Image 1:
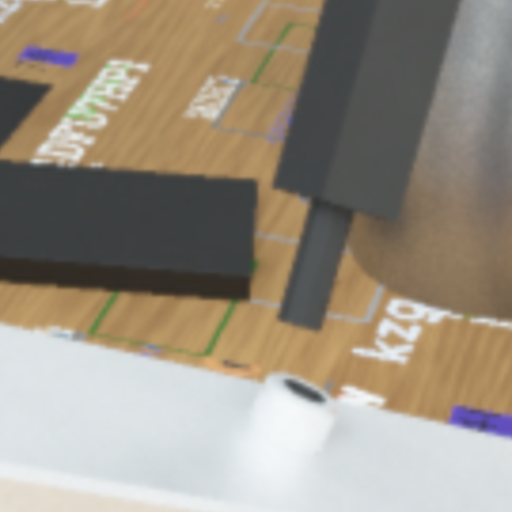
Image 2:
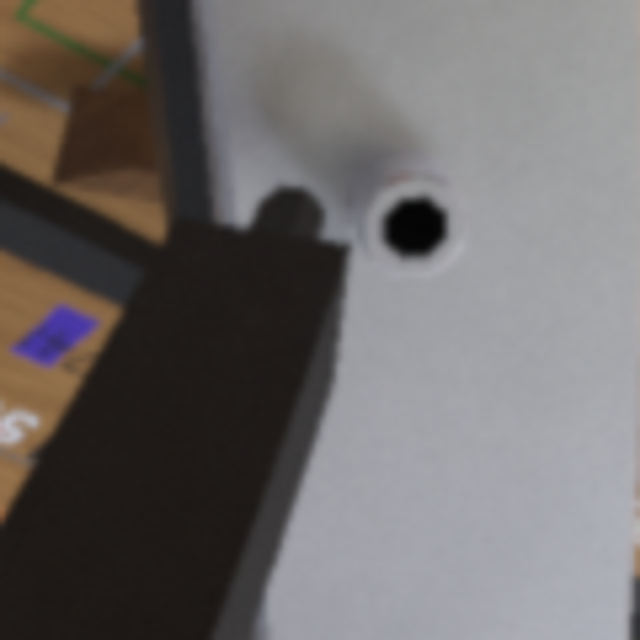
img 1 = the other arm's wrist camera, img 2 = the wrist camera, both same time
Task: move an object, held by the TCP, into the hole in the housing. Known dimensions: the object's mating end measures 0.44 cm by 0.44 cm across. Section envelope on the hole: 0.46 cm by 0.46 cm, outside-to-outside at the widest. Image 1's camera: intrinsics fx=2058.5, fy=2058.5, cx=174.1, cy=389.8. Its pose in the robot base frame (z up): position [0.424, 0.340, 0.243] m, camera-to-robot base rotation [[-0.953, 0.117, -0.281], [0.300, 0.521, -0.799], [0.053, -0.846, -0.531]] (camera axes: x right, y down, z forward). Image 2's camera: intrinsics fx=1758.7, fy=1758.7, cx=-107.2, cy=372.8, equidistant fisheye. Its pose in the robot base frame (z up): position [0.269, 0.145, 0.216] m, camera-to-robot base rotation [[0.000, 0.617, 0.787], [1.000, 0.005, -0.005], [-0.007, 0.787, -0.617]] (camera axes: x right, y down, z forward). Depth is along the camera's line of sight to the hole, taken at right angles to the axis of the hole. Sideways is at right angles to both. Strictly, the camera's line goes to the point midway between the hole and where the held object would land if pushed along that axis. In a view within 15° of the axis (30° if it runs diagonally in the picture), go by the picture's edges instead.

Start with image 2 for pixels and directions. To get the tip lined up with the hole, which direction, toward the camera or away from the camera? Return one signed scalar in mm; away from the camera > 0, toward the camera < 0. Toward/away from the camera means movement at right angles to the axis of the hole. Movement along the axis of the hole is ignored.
5.7
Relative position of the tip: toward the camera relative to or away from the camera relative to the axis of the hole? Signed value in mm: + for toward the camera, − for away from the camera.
5.7
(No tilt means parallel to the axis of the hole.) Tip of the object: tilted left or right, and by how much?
Right by 16°
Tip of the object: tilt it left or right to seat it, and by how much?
Left by 16°
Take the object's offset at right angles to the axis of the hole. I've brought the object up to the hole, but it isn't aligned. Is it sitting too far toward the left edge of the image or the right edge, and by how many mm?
The left edge, 7.4 mm
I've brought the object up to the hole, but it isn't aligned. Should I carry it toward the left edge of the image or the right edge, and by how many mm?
The right edge, 7.4 mm
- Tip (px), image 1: x=298, y=326
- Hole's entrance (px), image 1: x=304, y=391
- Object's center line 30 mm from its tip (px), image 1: x=379, y=42
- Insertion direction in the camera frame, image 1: [-0.42, 0.86, 0.30]
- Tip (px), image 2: x=292, y=216
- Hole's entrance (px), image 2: x=414, y=227
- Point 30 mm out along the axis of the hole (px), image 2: x=514, y=442
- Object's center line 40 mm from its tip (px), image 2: x=146, y=551
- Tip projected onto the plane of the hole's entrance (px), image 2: x=286, y=197
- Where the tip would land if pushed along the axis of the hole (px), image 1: x=284, y=355
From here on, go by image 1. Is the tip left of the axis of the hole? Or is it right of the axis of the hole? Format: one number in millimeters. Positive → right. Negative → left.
-3.5
